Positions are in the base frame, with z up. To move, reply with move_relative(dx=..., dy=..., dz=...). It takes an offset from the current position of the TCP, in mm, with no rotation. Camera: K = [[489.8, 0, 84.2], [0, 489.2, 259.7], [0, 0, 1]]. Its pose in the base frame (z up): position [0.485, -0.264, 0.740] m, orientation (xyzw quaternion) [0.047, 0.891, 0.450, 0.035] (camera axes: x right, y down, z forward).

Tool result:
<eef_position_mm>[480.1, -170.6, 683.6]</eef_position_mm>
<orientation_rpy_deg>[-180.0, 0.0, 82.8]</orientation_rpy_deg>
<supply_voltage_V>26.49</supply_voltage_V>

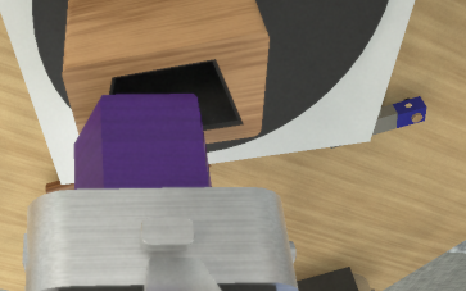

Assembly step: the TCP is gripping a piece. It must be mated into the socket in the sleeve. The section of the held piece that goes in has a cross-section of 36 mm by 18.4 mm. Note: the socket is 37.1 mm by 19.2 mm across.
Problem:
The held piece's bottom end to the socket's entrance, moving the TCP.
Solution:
move_relative(dx=-6.1, dy=0.2, dz=-4.8)
